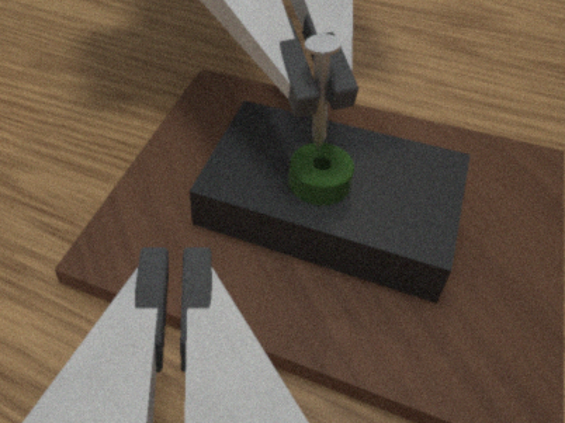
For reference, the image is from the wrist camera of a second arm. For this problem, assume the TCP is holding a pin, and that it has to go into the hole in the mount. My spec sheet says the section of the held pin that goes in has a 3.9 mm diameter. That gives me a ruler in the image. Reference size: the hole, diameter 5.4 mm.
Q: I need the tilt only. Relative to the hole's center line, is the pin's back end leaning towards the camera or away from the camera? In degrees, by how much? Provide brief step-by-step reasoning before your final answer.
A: If it were straight, the pin would be seen about 47° from end-on
It's seen about 48° from end-on
Its back end leans 48 - 47 = 1° away from the camera, so its bottom points towards the camera
Answer: 1° away
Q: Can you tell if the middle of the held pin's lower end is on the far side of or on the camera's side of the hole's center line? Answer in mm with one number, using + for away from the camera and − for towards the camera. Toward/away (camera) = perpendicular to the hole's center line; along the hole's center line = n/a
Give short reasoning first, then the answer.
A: Bottom at (318, 151), hole at (322, 163)
Gap along the axis ≈ 3.4 mm
Pushed straight in, it lands at (317, 159)
Its miss has a component of 3.0 px away from the camera
Scale that way ≈ 2.45 px/mm
Offset = 3.0 / 2.45 = 1.2 mm
Answer: 1.2
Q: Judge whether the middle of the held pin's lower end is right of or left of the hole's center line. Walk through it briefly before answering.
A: Bottom at (318, 151), hole at (322, 163)
Gap along the axis ≈ 3.4 mm
Pushed straight in, it lands at (317, 159)
Its miss has a component of 5.2 px left
Scale that way ≈ 3.57 px/mm
Offset = 5.2 / 3.57 = 1.5 mm
Answer: left
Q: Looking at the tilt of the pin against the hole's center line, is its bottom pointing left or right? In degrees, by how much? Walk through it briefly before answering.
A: Bottom at (318, 151)
30 mm back along its center line: (322, 61)
If it were straight, that would be at (330, 63)
The difference has a component of 8.8 px left
At about 4.12 px/mm, that's 8.8 / 4.12 = 2.1 mm
Its back end leans asin(2.1 / 30) = 4° that way, so its bottom points right
Answer: 4° right
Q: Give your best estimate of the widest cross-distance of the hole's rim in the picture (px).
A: 19
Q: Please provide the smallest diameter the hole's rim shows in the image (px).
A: 13
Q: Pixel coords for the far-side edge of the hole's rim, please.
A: (323, 156)
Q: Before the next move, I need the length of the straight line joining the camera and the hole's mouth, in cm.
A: 16.7 cm
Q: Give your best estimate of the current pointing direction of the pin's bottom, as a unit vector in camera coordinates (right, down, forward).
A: [0.11, 0.74, 0.66]
